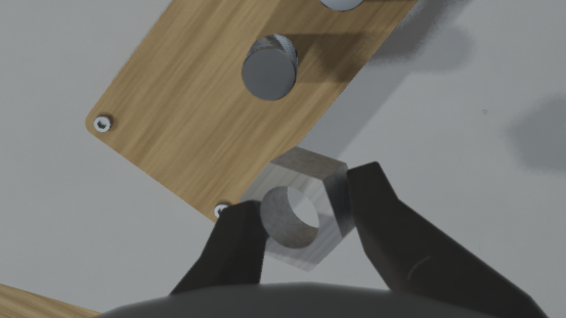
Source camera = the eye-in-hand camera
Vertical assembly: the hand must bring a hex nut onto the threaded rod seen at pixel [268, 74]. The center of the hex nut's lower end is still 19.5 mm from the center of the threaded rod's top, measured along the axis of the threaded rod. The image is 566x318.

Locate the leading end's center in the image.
[314, 198]
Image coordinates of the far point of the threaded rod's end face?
[266, 100]
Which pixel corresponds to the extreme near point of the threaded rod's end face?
[271, 49]
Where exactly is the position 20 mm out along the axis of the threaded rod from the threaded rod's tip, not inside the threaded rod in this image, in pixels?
[264, 90]
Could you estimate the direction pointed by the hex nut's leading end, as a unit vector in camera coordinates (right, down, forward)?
[0.47, -0.28, 0.84]
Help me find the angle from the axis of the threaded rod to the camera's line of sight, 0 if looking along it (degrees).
12°
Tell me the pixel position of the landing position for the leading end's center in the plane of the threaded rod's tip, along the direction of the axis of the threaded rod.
[314, 174]
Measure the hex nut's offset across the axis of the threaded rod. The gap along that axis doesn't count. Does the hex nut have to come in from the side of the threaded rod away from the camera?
Yes
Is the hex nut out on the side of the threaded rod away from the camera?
Yes
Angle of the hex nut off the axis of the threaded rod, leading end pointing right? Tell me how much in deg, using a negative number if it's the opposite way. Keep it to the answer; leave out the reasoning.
28
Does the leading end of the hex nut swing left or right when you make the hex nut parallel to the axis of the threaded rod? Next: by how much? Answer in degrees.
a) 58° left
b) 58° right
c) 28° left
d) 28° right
c
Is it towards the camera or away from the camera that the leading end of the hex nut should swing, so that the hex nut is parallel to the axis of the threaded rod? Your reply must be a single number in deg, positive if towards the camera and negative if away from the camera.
-6
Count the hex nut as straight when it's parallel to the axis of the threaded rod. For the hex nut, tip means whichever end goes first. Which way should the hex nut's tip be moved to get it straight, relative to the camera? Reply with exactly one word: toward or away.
away
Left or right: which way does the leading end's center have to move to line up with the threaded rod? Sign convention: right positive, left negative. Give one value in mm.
-15.8
